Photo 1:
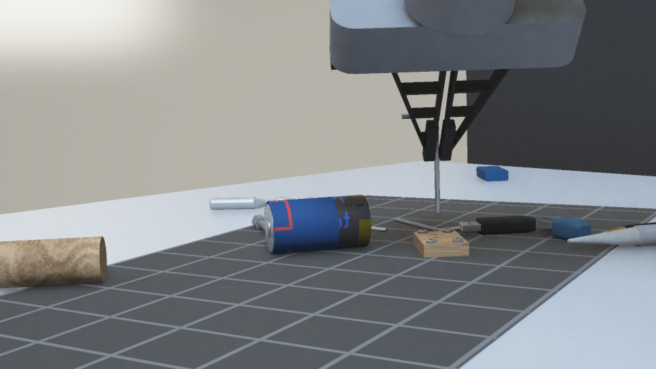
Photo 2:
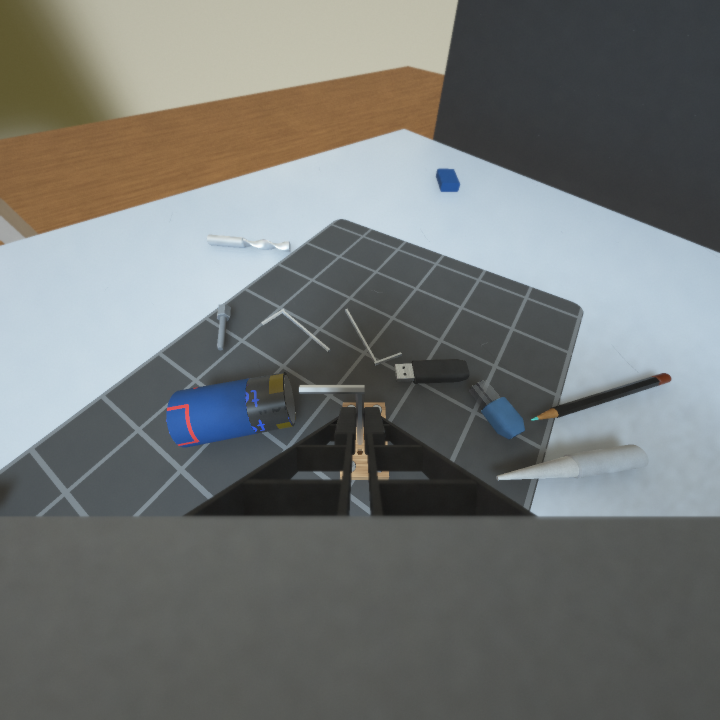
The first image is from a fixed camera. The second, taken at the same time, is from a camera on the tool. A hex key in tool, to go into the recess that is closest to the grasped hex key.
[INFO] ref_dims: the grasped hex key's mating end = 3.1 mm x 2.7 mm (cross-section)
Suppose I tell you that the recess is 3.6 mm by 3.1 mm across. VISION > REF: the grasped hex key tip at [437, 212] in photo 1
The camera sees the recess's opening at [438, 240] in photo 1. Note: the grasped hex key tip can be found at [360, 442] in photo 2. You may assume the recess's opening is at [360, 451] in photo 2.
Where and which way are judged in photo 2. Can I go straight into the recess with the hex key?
Yes. It's lined up and straight, so guide it straight in.

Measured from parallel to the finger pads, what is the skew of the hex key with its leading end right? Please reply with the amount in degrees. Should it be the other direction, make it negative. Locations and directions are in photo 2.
0
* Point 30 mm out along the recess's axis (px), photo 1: [437, 190]
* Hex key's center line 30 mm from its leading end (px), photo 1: [436, 162]
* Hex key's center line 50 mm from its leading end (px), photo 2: [359, 400]
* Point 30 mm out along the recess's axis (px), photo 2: [360, 434]
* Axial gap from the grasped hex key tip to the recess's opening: 1.69 cm
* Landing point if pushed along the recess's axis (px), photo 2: [360, 451]
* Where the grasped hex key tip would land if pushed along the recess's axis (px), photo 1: [438, 240]

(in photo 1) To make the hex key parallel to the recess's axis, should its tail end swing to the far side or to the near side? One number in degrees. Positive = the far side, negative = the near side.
0
